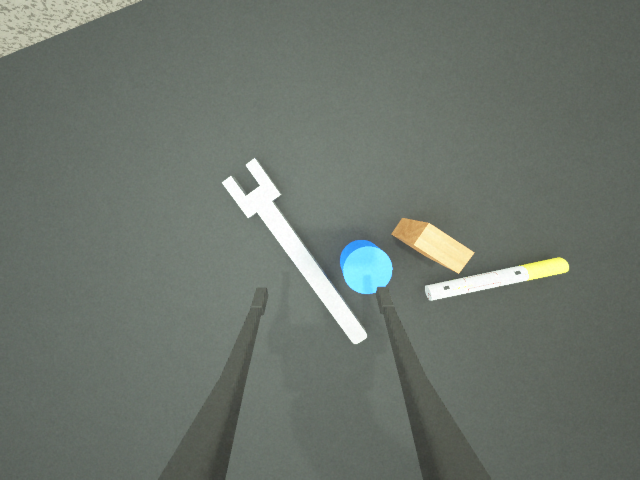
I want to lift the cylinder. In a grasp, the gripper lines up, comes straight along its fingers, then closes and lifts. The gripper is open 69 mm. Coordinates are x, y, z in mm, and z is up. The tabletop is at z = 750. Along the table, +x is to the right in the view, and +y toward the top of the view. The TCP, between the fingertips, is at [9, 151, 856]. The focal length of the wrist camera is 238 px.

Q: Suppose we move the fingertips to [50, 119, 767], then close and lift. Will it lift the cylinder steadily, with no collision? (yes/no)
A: no

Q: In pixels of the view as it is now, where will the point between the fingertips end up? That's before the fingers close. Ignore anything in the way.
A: [361, 288]

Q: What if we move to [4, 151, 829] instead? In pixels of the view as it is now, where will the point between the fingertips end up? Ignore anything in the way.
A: [314, 277]

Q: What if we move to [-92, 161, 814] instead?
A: [196, 259]

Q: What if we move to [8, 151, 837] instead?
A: [320, 281]

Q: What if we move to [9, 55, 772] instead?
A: [321, 348]
